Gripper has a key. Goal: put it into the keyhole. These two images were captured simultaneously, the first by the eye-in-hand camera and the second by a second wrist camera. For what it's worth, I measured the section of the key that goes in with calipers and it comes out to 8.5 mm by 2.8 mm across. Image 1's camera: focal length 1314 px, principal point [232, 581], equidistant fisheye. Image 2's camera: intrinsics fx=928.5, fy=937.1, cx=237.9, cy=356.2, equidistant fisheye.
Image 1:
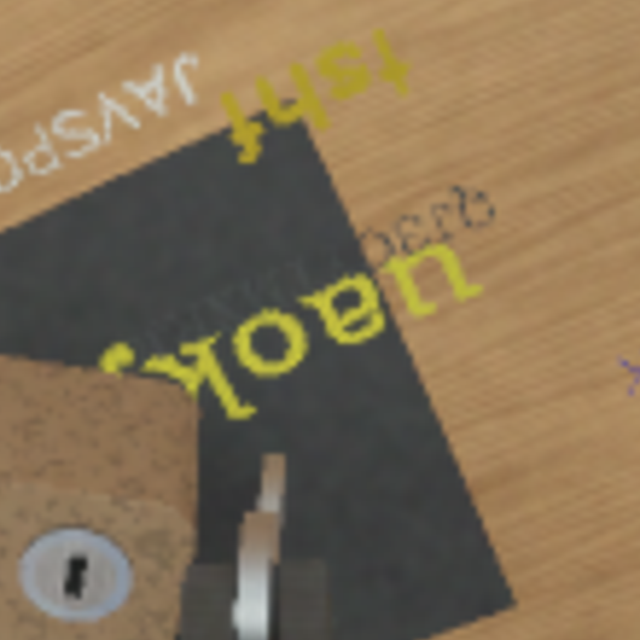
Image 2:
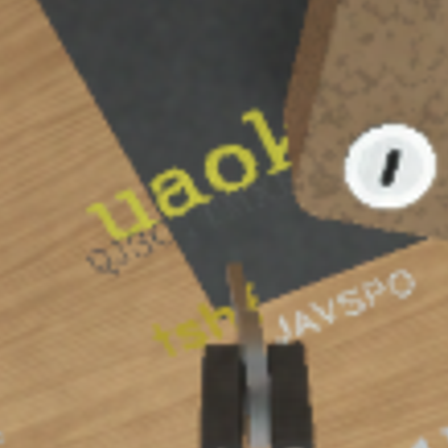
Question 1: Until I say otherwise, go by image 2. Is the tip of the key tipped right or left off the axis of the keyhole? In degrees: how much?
Left, 5 degrees
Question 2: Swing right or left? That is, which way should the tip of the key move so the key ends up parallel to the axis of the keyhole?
Right
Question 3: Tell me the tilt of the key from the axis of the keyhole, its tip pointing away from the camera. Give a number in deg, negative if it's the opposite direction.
-2
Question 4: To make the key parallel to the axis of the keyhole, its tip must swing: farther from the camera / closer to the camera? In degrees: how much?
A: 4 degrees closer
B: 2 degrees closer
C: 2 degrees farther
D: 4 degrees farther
C
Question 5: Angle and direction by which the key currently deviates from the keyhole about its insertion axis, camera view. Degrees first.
13° counterclockwise
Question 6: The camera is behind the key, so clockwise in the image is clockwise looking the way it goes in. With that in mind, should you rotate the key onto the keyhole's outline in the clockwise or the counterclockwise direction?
Rotate it in the clockwise direction.
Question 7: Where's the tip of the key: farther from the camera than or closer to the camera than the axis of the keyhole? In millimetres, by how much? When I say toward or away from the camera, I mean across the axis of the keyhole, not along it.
Farther, 17.9 mm
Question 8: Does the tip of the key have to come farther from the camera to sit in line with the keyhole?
No
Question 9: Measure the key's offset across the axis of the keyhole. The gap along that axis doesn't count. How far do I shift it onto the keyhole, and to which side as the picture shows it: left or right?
37.7 mm to the right
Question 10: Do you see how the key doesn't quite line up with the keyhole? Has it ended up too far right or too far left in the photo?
It's ended up too far left.
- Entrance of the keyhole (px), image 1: [75, 576]
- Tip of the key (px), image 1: [275, 465]
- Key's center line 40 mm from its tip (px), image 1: [258, 618]
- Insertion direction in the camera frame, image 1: [-0.01, -0.60, 0.80]
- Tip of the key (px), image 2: [234, 272]
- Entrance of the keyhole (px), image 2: [390, 167]
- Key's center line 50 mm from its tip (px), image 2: [259, 420]
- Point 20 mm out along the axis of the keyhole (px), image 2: [405, 210]
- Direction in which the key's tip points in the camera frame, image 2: [-0.10, -0.60, 0.79]
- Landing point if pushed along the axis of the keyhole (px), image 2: [234, 264]
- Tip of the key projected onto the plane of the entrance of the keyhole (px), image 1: [274, 454]
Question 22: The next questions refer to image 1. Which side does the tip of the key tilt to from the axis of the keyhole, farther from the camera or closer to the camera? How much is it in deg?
Farther, 1 degree
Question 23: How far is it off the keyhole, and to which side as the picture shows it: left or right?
31.9 mm to the right
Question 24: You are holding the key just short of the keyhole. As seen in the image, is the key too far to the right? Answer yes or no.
Yes
